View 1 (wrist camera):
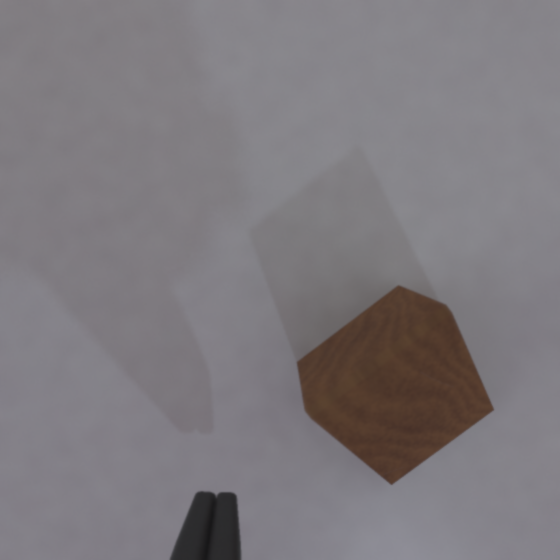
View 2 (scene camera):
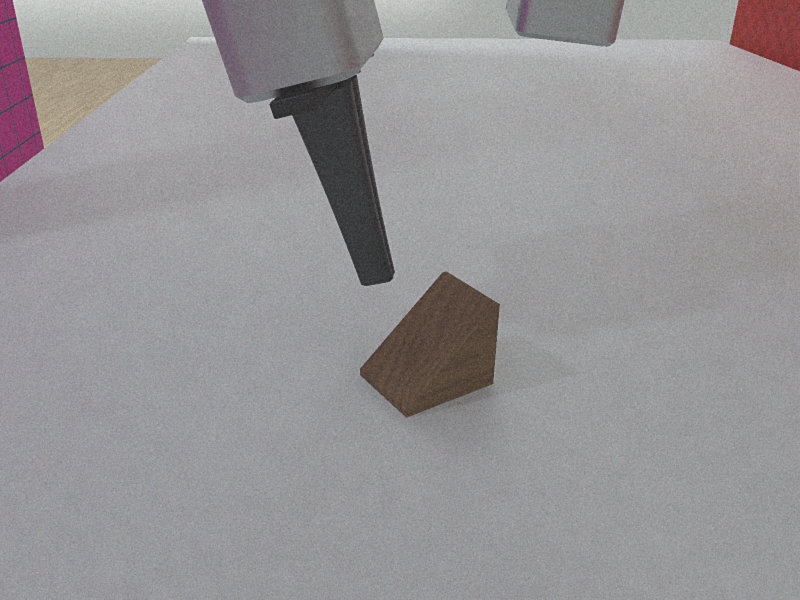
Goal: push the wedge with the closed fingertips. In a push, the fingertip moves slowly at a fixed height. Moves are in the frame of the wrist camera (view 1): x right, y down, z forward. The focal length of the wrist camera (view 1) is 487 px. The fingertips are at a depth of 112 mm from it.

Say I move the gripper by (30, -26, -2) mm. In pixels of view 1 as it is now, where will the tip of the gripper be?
(347, 400)

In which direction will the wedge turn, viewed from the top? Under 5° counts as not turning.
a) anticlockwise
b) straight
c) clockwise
c

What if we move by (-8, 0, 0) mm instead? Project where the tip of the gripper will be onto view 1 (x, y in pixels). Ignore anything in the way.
(182, 512)
